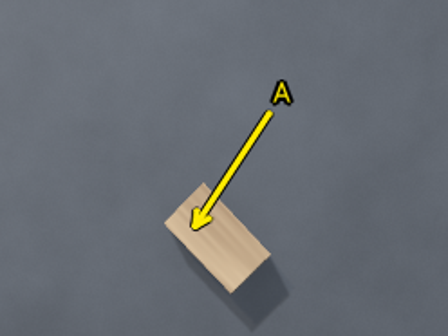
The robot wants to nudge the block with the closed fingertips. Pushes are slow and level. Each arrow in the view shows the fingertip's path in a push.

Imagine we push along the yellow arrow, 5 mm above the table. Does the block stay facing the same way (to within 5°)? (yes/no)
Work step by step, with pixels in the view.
The push goes from (269, 113) to (195, 226).
In the view, it goes mostly down.
The center of mass is at (218, 240).
The push's line passes left of the center of mass.
Pushing down, left of the center of mass, turns it counterclockwise.
Answer: no
